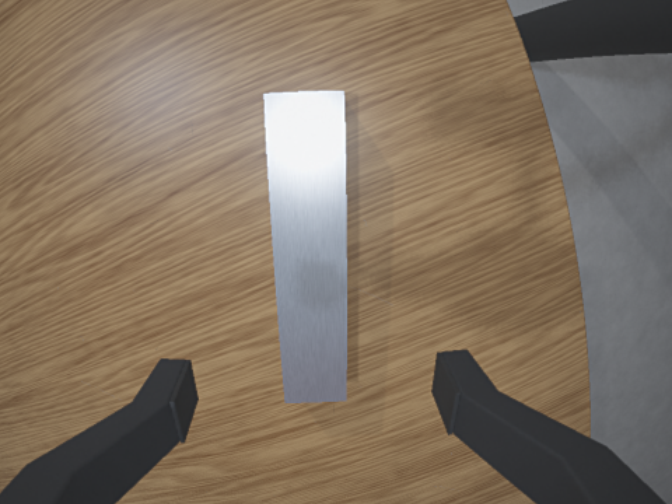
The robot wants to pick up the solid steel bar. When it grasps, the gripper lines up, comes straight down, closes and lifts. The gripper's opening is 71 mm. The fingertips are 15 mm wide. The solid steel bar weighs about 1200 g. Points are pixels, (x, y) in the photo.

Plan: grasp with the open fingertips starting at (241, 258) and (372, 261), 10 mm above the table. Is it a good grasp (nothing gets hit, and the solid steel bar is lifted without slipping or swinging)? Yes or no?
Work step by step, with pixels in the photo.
Way in: clear.
The fingers overlap it by 13 mm from their tips.
Width at the pads: 37 mm
Once gripped, the pads press on it head-on.
Weight: about 1200 g
Center of mass: (310, 259), 1 mm horizontally from the middle of where it's gripped
The pads can hold that.
Answer: Yes
